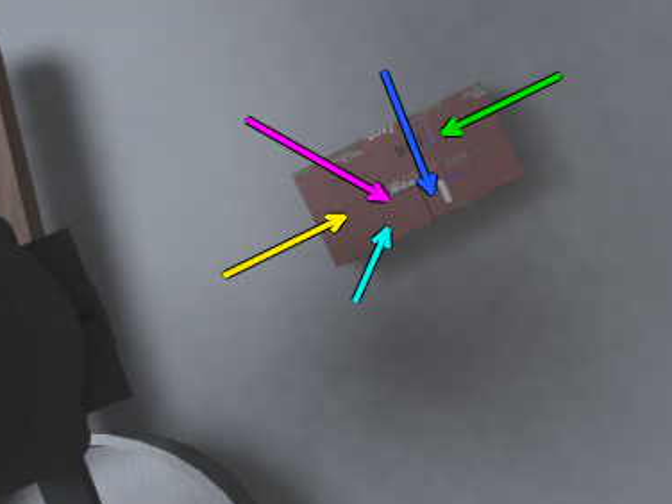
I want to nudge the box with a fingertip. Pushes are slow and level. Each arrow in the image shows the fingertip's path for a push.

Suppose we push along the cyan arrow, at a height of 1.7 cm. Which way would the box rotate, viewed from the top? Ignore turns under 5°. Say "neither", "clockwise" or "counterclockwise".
clockwise
